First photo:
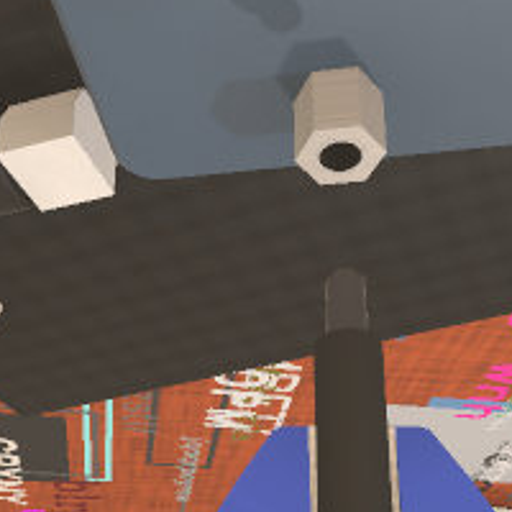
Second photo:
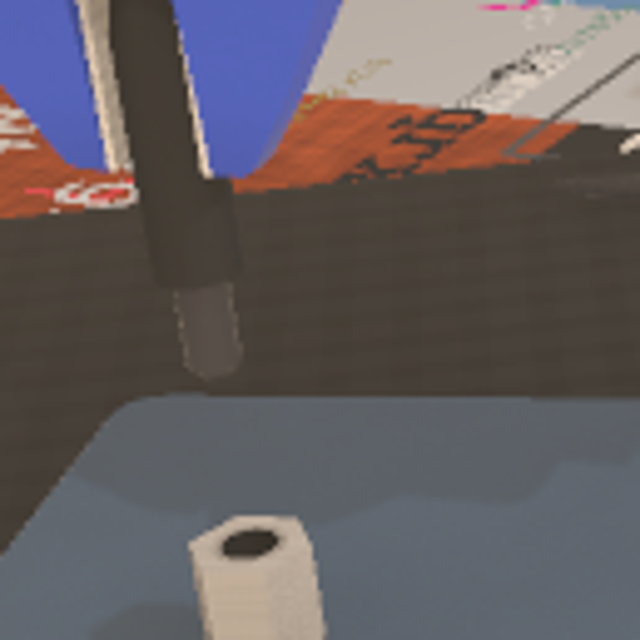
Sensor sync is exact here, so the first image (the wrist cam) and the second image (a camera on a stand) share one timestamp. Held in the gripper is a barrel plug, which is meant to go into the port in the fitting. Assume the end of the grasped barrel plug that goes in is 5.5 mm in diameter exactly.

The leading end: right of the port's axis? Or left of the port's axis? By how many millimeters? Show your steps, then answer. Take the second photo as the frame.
Leading end at (215, 370), port at (249, 544)
Gap along the axis ≈ 20.5 mm
Pushed straight in, it lands at (246, 547)
Its miss has a component of 3.8 px left
Scale that way ≈ 9.74 px/mm
Offset = 3.8 / 9.74 = 0.4 mm
=> 0.4 mm left

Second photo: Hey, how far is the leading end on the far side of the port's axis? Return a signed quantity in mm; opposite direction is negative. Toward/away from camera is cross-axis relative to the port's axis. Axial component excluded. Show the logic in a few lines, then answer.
The second photo: leading end at (215, 370), port at (249, 544)
The first photo: leading end at (344, 277), port at (340, 156)
Let g be the gap along the axis, d the offset away from the second photo's camera, and s the offset to the right in the second photo
s ≈ -0.4 mm
In the second photo it looks 17.8 mm out along the axis: 0.88 g + 0.47 d = 17.8
In the first photo it looks 16.0 mm out along the axis: 0.76 g - 0.59 d - 0.27 s = 16.0
Solving: g = 20.5 mm, d = -0.5 mm
=> -0.5

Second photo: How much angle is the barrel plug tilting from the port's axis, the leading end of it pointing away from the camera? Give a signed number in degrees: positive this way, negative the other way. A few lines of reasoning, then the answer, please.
Leading end at (215, 370)
30 mm back along its center line: (167, 90)
If it were straight, that would be at (167, 90)
The difference has a component of 0.0 px farther from the camera
At about 3.43 px/mm, that's 0.0 / 3.43 = 0.0 mm
Its back end leans asin(0.0 / 30) = 0° that way
=> 0
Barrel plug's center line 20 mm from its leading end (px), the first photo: (350, 406)
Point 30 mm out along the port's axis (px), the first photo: (348, 333)
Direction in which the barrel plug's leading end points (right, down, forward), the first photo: [0.00, -0.92, 0.39]
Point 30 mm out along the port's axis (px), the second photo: (204, 281)
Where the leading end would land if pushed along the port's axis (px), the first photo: (339, 160)

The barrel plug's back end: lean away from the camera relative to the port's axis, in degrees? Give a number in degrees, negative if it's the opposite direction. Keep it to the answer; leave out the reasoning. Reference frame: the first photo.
0
